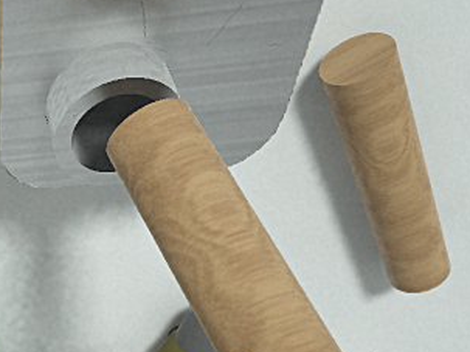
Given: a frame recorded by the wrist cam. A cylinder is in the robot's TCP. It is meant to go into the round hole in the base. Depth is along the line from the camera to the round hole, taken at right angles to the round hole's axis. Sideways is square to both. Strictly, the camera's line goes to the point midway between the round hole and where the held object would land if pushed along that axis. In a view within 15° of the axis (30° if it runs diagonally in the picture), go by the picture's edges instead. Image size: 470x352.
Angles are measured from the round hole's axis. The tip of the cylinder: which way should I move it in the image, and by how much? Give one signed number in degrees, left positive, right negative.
-9°
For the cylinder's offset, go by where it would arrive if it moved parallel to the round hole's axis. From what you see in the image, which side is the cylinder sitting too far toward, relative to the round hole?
The right
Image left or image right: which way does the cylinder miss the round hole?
Image right
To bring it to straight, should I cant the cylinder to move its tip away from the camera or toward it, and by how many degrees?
Tip away from the camera, 19°
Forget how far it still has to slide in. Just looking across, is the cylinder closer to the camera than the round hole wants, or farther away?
closer
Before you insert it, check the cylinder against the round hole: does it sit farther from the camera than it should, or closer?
Closer
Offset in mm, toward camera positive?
3.3 mm
